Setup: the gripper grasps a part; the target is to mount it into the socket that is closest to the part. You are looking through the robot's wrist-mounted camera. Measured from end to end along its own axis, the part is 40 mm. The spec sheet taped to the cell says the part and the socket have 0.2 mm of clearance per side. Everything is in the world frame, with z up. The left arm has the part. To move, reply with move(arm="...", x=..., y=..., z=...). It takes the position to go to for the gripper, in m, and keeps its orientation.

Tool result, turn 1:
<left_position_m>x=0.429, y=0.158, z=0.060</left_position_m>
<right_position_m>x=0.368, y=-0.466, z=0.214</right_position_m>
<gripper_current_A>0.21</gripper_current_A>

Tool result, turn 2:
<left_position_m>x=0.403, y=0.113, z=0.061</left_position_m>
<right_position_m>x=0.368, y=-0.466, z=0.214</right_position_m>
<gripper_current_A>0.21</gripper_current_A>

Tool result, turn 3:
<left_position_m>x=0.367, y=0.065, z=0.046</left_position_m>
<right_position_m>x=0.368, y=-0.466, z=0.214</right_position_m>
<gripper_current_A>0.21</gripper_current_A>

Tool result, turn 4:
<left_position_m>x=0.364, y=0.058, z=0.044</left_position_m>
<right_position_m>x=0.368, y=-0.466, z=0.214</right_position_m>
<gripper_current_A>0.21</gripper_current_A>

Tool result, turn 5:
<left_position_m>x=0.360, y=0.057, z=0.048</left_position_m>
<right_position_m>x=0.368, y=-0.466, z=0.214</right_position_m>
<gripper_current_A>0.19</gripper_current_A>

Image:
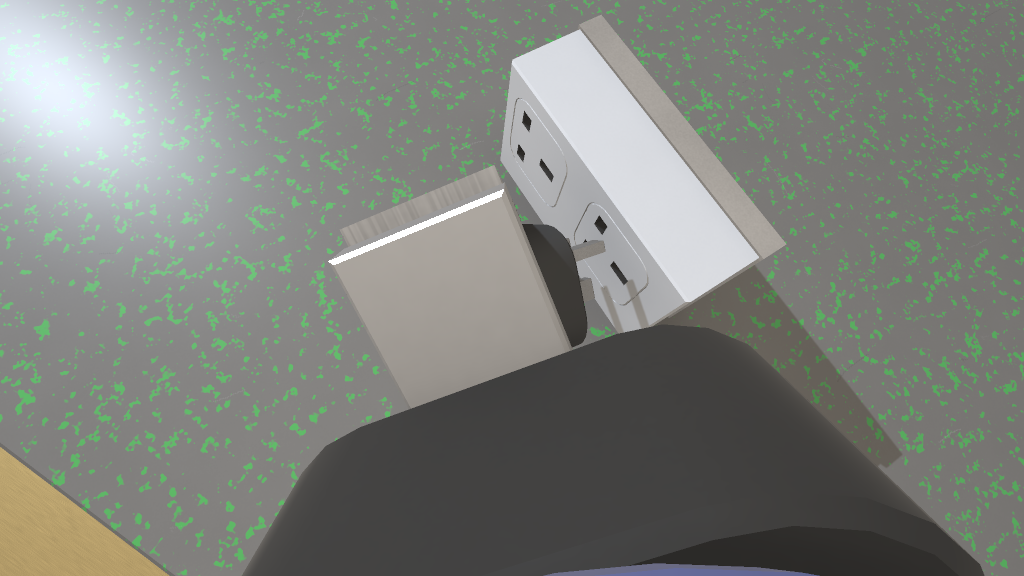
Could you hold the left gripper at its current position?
move(arm="left", x=0.360, y=0.057, z=0.048)
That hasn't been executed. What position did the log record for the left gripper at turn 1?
x=0.429, y=0.158, z=0.060
